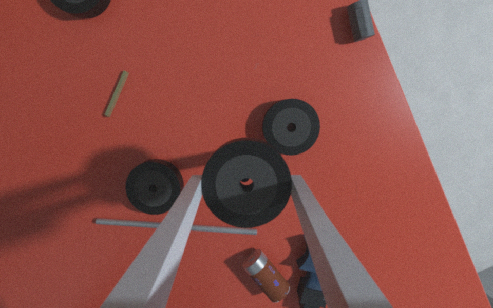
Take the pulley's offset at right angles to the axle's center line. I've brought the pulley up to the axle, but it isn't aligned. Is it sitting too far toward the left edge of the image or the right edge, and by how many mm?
The right edge, 1.5 mm
